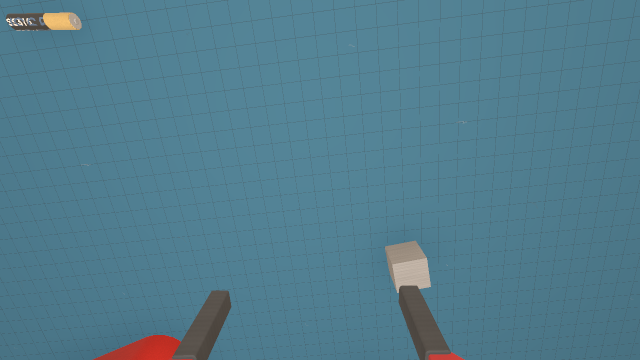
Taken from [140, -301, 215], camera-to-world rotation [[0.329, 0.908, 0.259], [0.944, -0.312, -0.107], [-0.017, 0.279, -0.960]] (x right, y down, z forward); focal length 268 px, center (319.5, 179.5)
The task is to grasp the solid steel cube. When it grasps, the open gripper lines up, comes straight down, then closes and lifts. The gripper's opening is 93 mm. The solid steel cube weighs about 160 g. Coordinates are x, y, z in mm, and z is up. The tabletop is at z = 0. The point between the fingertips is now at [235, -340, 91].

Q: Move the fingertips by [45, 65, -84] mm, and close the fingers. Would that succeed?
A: Yes.
